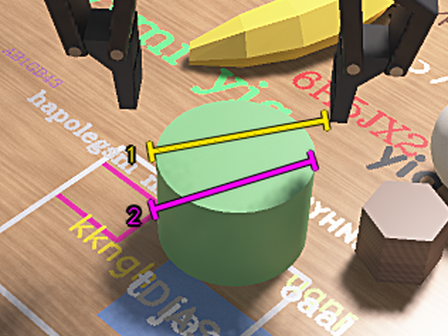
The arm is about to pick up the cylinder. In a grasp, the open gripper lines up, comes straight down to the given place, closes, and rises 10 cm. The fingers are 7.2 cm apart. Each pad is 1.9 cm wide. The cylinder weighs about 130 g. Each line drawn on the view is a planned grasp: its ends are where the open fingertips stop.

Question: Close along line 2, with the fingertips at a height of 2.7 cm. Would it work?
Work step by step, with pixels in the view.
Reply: Open fingertips: [153, 209] and [312, 160]
Way in: clear.
The fingers overlap it by 1.8 cm from their tips.
Width at the pads: 6.3 cm
Once gripped, the pads press on it head-on.
Weight: about 130 g
Center of mass: [234, 192], 0.0 cm horizontally from the middle of where it's gripped
The pads can hold that.
Answer: Yes.
